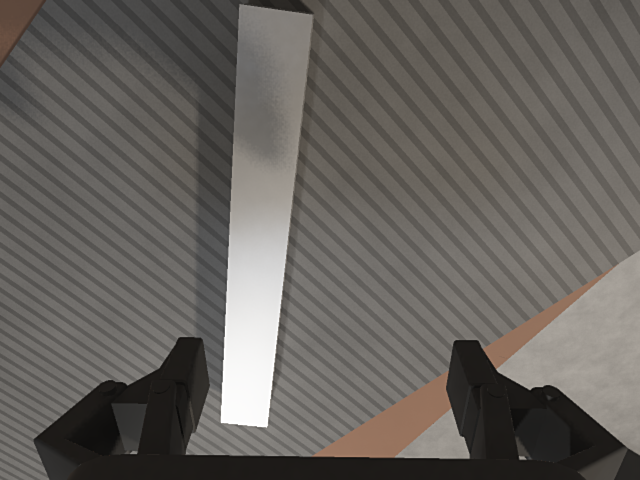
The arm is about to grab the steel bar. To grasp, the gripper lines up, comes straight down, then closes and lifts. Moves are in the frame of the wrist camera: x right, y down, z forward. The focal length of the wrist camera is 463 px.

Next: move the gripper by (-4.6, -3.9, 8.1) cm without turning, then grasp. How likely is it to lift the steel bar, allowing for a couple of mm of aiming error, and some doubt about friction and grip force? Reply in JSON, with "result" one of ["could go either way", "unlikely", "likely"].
{"result": "likely"}

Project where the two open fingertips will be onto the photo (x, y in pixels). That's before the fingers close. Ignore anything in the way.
(156, 245) and (314, 246)
